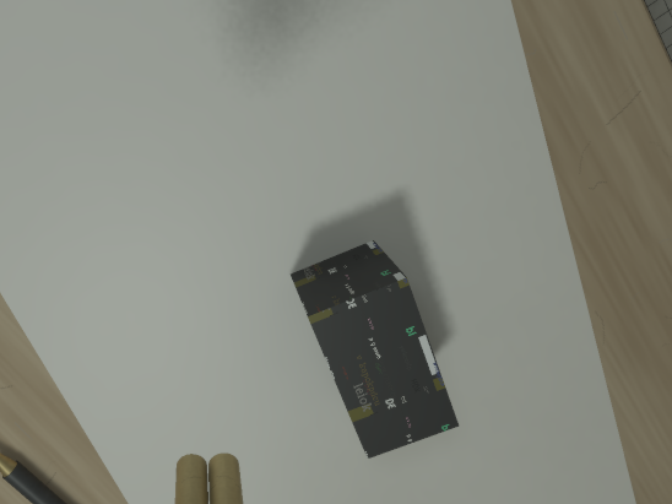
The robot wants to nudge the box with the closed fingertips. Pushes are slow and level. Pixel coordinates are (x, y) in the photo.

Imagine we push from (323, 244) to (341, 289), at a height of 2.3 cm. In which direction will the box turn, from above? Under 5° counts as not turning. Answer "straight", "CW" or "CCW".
straight
